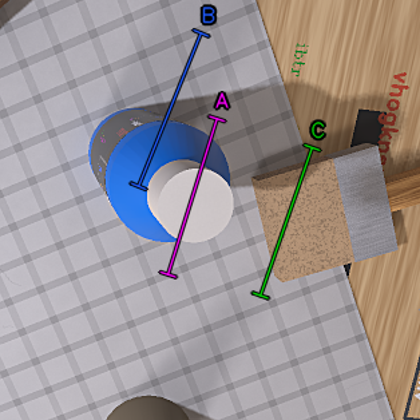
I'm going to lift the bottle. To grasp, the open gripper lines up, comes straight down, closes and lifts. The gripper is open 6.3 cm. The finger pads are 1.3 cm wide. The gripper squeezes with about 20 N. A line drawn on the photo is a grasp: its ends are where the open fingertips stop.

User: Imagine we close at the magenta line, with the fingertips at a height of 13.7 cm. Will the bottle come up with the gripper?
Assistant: Yes
